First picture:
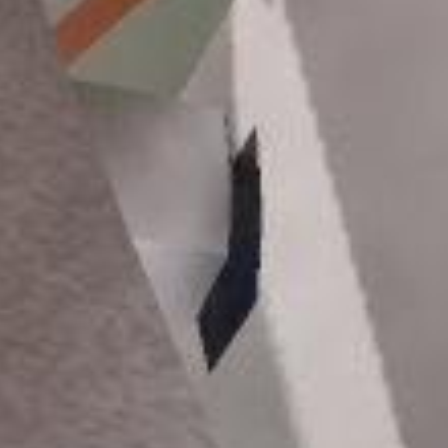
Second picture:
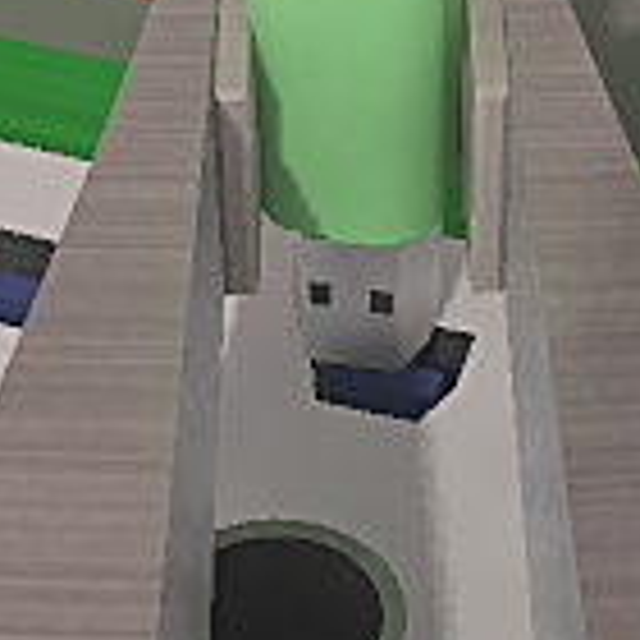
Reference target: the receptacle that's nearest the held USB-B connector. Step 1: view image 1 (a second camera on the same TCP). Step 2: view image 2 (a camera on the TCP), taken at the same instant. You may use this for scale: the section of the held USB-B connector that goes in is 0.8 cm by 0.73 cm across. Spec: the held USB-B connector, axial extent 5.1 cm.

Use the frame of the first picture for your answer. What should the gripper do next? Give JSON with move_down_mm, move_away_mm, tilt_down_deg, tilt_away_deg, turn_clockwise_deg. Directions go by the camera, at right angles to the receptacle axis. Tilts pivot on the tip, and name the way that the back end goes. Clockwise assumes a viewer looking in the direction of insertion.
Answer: {"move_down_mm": 1.0, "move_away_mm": -3.3, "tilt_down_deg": 0, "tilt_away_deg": 0, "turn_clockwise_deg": 6}
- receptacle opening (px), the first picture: (228, 256)
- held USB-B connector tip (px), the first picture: (206, 229)
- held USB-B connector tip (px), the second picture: (364, 326)
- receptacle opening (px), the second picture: (386, 365)
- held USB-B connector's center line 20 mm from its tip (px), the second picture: (360, 62)
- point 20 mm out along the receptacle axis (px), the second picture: (384, 99)
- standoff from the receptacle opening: 0.0 cm
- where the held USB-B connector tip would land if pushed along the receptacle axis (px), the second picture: (364, 328)
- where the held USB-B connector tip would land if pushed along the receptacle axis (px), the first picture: (209, 229)

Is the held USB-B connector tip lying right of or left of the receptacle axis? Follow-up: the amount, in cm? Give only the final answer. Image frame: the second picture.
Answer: left, 0.1 cm

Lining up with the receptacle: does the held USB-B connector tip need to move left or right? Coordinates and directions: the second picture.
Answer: right
